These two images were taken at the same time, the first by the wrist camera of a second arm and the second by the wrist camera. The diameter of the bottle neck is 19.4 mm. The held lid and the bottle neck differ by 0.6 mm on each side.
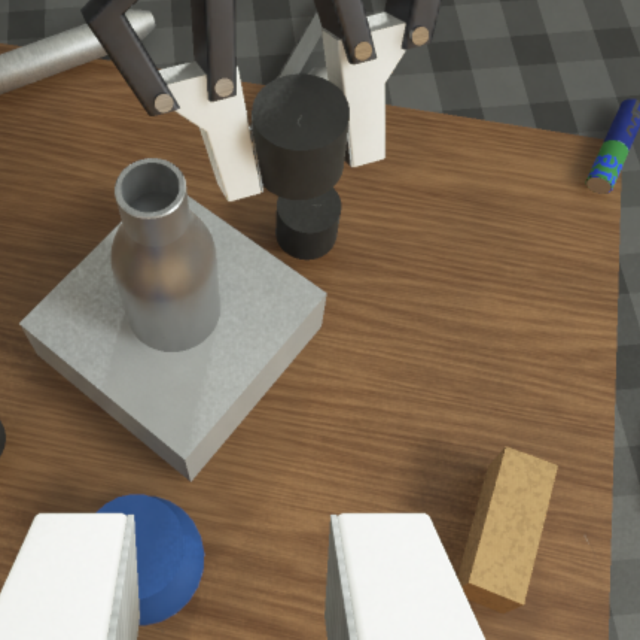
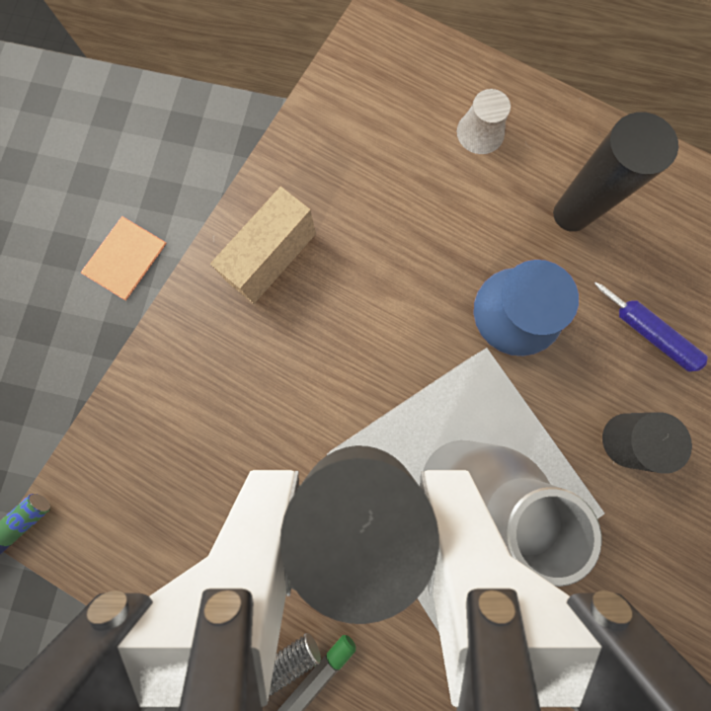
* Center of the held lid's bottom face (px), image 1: (298, 163)
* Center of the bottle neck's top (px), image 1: (150, 187)
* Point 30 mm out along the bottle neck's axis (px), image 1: (136, 118)
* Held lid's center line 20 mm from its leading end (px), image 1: (300, 114)
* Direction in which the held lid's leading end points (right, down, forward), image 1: [0.04, 0.48, 0.87]
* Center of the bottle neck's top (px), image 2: (555, 536)
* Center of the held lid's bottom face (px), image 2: (359, 506)
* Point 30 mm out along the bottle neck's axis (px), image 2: (655, 594)
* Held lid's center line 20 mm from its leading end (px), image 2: (359, 536)
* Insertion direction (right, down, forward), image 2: [0.00, 0.15, 0.99]
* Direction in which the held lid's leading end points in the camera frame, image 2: [0.00, 0.11, 0.99]
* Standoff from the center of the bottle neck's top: 1.7 mm
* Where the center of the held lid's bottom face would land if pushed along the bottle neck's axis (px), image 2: (359, 504)
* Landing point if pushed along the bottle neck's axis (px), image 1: (297, 166)
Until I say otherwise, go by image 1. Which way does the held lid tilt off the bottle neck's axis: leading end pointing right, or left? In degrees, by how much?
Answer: Right, 0.6 deg
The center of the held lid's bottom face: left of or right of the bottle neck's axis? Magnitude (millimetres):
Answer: Right, 40.1 mm
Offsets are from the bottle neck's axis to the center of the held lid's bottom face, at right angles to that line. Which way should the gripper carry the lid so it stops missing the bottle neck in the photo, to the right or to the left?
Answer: It should carry it to the left.
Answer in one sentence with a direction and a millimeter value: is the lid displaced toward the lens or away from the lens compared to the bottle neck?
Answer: It is displaced 3.9 mm away from the lens.
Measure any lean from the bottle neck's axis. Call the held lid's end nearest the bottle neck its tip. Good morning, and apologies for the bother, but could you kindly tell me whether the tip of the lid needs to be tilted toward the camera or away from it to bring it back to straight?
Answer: Away
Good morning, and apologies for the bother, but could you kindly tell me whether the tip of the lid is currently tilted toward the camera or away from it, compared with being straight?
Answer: Toward
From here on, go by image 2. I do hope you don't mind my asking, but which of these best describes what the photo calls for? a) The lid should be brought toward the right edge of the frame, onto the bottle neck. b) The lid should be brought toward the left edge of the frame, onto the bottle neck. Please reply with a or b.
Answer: a
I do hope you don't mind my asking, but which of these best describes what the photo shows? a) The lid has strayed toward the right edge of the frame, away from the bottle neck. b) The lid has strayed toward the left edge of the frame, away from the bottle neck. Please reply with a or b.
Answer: b
